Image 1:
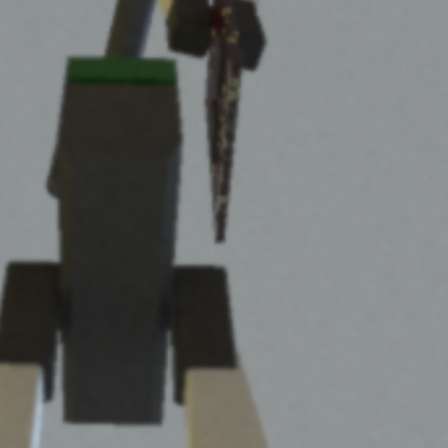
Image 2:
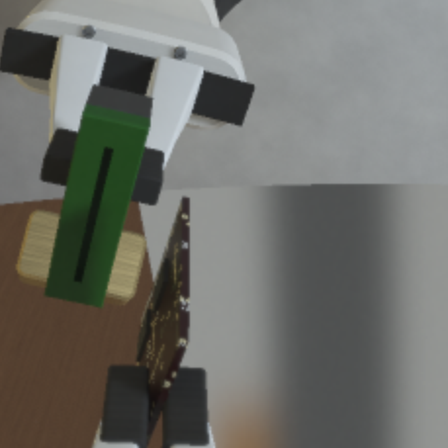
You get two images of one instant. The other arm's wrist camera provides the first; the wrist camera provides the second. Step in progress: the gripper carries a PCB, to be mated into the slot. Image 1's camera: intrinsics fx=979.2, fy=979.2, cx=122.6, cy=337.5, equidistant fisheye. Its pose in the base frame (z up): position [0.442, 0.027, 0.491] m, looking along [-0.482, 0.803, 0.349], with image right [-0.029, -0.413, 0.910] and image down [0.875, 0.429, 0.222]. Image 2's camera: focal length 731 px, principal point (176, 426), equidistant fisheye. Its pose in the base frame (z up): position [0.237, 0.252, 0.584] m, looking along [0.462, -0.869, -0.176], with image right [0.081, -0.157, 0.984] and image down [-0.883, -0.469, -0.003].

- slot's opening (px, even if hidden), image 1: (118, 202)
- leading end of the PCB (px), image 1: (228, 161)
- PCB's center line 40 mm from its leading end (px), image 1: (215, 39)
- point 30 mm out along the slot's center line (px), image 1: (120, 108)
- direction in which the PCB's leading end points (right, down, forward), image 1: [-0.02, 0.73, -0.68]
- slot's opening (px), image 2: (92, 217)
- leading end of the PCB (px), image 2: (163, 263)
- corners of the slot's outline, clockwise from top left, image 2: (104, 146), (113, 148), (81, 282), (73, 281)
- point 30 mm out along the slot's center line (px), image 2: (77, 287)
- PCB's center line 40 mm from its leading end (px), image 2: (156, 393)
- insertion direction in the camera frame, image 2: [0.01, -0.69, 0.73]
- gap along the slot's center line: 1.1 cm
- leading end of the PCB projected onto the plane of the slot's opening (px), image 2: (164, 238)
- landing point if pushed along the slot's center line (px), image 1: (234, 199)
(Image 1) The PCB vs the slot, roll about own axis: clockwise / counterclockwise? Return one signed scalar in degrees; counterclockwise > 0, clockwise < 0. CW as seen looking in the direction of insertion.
-1
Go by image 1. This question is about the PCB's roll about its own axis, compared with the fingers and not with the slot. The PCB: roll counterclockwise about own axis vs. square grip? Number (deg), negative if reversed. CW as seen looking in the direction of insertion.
-13
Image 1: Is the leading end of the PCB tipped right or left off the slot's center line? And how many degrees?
left, 1°
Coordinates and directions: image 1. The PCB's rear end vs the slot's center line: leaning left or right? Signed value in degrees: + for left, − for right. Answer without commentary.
-1
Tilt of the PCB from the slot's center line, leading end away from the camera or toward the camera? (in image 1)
away
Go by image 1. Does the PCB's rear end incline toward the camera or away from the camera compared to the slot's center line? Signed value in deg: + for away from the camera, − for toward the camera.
-5
